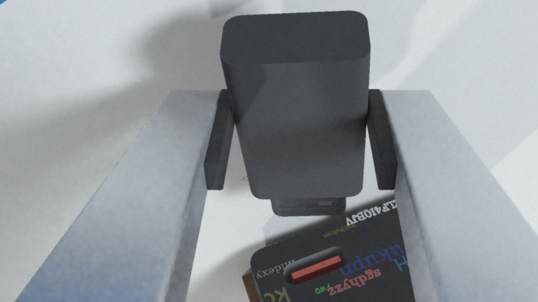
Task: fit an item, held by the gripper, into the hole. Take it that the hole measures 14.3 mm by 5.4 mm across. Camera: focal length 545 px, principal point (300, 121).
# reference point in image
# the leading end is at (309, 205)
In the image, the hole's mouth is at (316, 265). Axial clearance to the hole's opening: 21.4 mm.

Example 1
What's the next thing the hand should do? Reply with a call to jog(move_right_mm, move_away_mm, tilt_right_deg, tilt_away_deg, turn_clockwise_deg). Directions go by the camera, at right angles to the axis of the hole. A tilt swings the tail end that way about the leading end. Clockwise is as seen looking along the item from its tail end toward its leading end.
jog(0.2, 0.7, -1, 7, -22)

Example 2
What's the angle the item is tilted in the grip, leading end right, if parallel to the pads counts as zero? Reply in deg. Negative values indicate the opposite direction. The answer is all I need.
3
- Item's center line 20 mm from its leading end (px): (303, 138)
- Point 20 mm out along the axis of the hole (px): (310, 206)
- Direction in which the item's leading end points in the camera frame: [0.05, 0.64, 0.77]
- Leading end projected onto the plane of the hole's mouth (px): (315, 268)
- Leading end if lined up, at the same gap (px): (309, 202)
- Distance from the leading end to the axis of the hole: 1 mm
